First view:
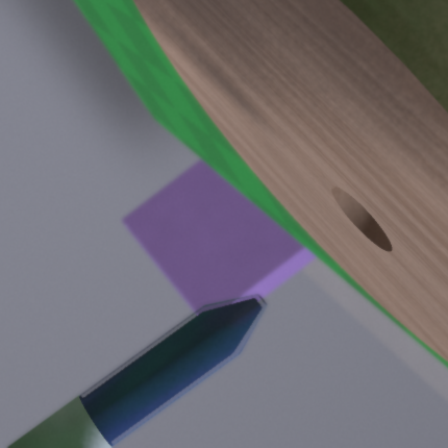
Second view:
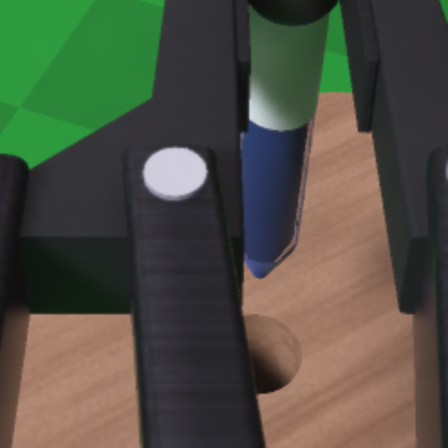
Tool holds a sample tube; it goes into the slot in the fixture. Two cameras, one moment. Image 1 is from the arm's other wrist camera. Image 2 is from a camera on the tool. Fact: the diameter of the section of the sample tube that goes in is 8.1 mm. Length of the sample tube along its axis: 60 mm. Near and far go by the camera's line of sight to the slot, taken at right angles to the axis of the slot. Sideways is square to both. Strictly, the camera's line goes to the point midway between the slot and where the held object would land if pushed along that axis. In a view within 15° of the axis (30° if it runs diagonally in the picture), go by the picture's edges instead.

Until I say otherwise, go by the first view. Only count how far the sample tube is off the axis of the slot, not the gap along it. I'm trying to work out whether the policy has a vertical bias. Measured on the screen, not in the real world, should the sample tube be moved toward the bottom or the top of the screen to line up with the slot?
Top

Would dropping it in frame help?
No

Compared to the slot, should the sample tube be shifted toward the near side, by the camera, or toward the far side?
Toward the far side, 1 mm.

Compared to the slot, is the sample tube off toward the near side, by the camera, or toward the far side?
Toward the near side, 1 mm.

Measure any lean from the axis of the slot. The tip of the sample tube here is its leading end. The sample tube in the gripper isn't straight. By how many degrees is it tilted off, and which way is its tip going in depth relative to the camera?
2°, tip away from the camera
